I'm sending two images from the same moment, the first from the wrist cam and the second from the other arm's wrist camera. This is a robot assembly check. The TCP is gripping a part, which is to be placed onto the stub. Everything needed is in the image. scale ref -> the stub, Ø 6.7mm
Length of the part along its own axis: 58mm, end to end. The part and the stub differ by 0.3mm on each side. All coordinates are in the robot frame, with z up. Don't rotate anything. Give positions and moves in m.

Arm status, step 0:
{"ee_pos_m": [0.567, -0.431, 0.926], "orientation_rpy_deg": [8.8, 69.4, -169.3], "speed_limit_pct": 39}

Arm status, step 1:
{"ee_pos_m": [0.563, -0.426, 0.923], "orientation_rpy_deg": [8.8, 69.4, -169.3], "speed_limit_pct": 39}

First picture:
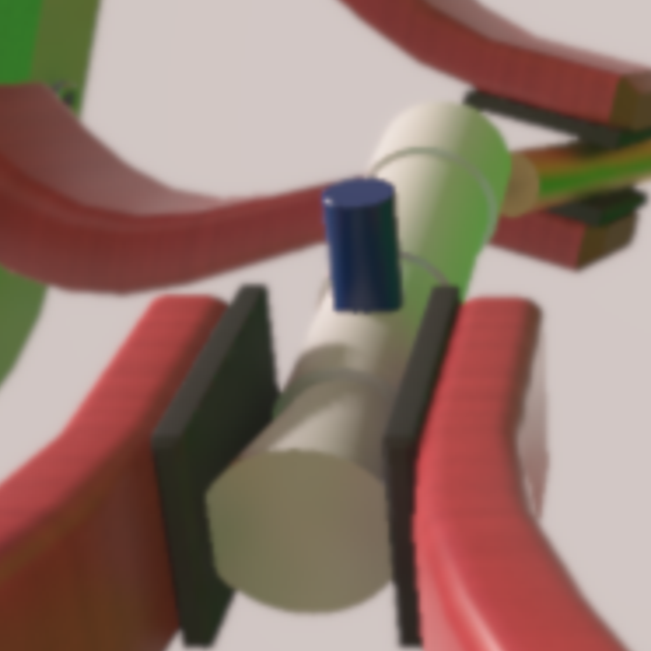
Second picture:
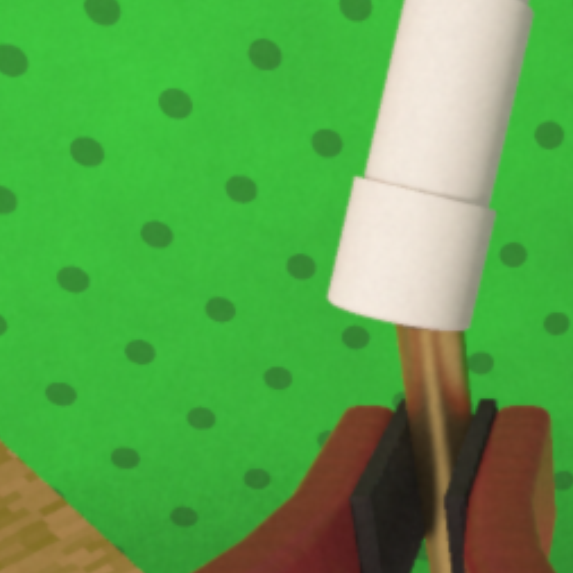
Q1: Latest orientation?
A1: [8.8, 69.4, -169.3]
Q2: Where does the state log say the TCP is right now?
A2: [0.563, -0.426, 0.923]
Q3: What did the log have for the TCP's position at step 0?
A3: [0.567, -0.431, 0.926]
